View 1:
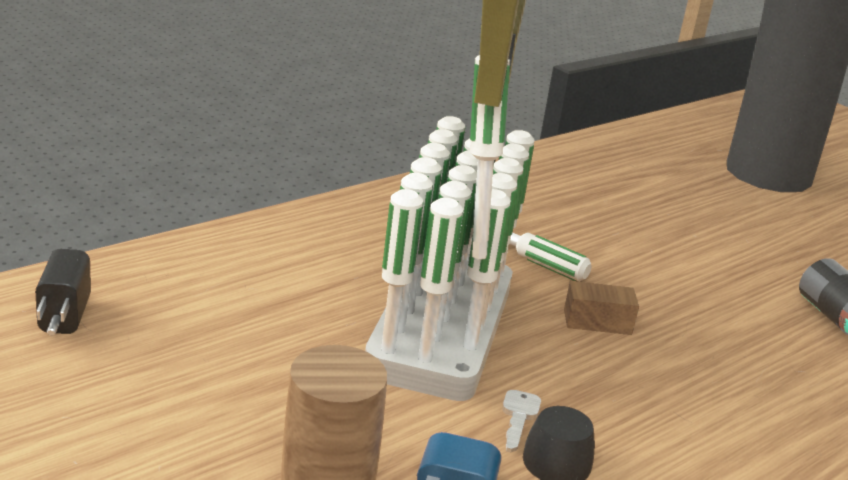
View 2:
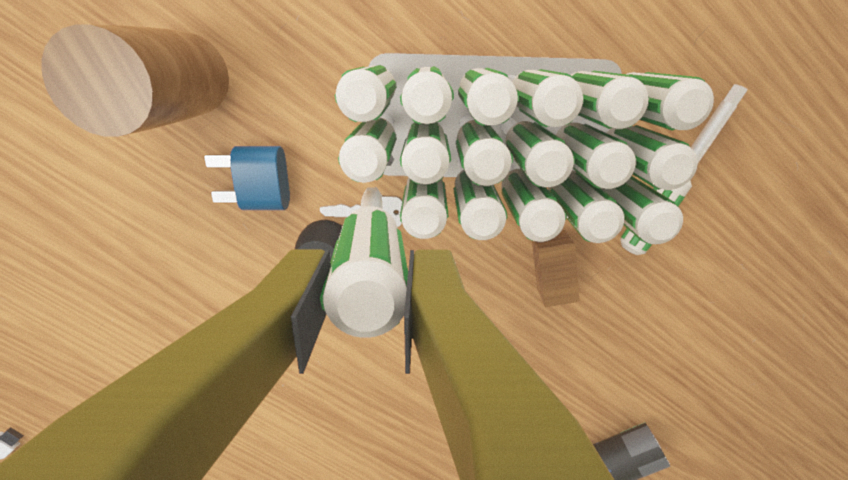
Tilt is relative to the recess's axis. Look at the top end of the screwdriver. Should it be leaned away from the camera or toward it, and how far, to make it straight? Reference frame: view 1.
Toward the camera, 6.8 degrees

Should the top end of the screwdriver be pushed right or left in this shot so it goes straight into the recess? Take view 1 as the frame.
Right.

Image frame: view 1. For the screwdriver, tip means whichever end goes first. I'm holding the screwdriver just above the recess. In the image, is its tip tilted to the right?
Yes
